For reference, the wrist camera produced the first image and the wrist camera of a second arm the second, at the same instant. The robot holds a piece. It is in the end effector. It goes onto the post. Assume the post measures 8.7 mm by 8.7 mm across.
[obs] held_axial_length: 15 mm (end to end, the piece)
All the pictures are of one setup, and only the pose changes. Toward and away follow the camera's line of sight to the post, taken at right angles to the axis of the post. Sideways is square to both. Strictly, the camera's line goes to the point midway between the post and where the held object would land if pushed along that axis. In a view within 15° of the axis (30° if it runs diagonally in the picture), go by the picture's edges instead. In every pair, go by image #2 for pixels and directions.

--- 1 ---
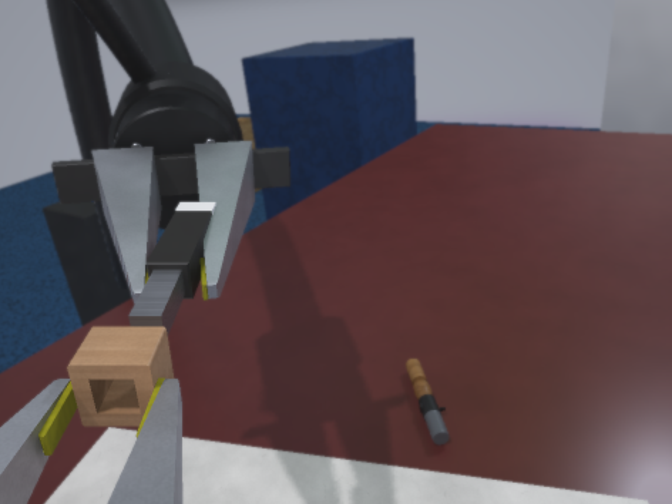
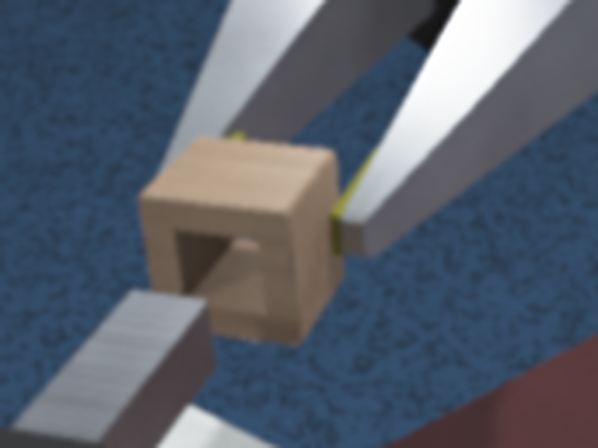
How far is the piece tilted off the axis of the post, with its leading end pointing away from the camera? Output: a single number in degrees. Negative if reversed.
0
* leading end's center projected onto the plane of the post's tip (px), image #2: x=174, y=329
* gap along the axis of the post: 11.4 mm

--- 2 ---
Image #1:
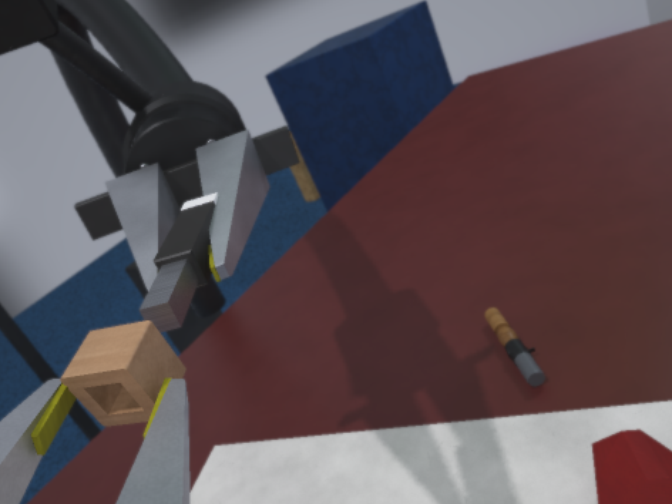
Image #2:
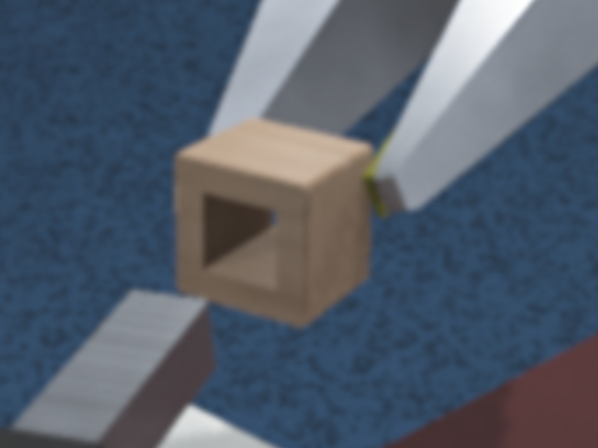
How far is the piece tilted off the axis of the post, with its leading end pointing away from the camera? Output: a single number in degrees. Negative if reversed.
0
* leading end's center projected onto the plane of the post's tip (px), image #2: x=177, y=317
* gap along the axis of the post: 15.8 mm

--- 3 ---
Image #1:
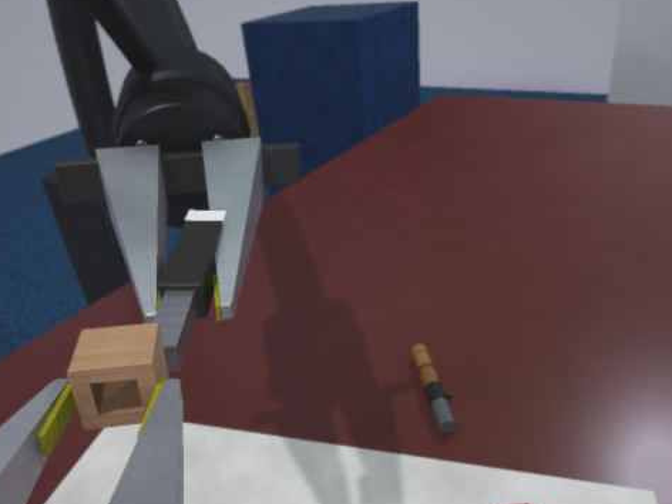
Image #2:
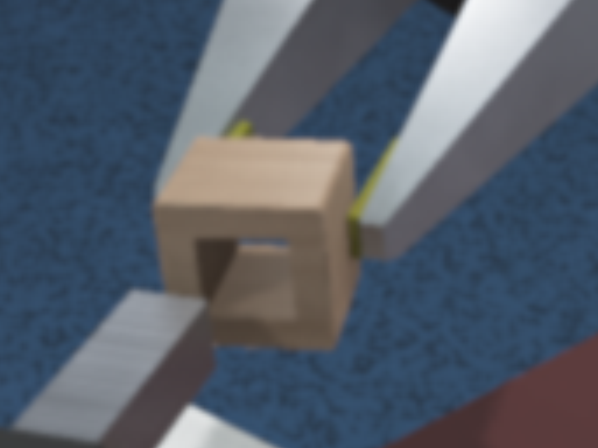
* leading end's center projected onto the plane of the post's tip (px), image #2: x=230, y=298
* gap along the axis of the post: 3.7 mm

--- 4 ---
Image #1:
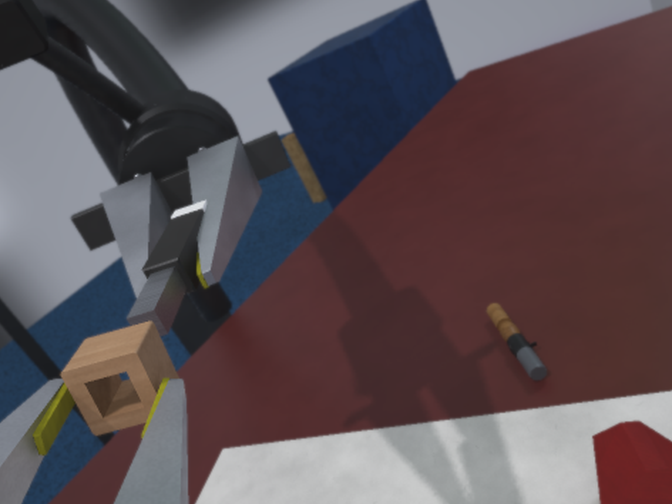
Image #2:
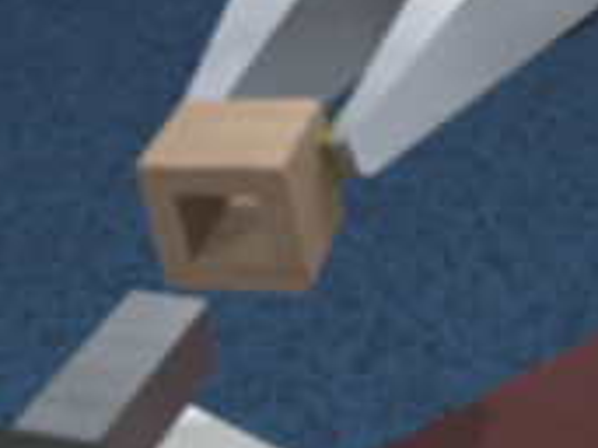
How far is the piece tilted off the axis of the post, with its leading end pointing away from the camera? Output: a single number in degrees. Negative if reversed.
2
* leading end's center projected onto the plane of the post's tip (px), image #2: x=153, y=314
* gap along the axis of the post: 17.8 mm

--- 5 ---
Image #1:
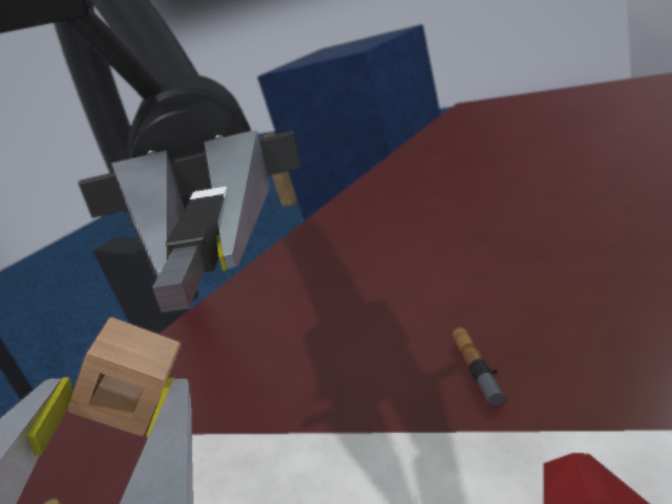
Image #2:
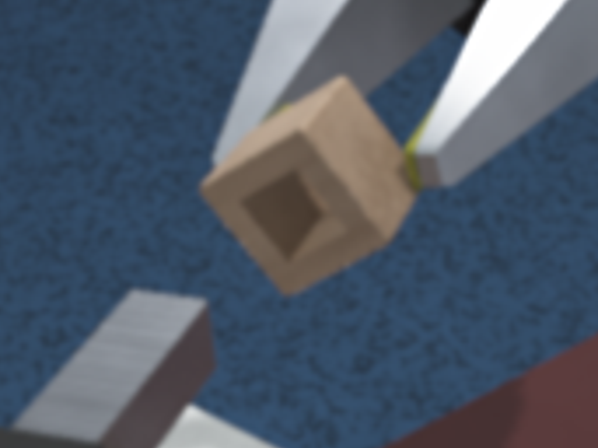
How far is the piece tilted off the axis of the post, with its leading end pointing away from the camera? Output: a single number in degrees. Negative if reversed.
1
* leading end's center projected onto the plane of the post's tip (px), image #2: x=200, y=338
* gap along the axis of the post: 26.3 mm
